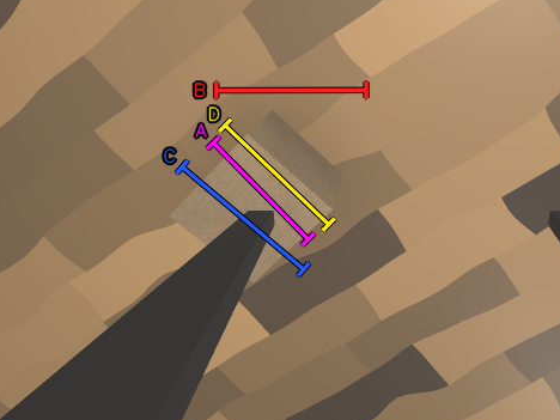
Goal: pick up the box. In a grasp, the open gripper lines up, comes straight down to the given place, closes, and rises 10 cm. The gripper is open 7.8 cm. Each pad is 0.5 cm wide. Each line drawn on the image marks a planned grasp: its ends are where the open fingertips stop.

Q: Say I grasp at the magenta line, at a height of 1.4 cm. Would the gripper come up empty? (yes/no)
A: no
